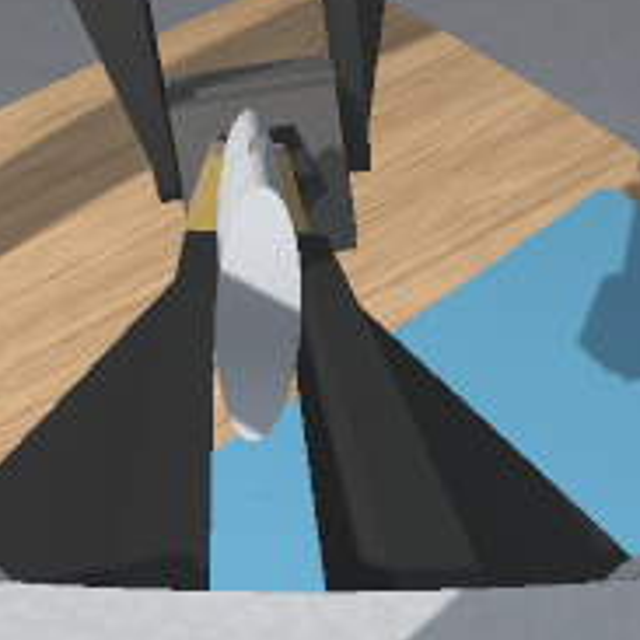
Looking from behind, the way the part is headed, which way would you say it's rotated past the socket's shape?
Clockwise.

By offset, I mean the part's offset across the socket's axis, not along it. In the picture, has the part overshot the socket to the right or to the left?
It has overshot to the left.

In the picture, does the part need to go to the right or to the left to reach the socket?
It needs to go to the right.

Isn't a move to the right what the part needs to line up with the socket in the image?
Yes
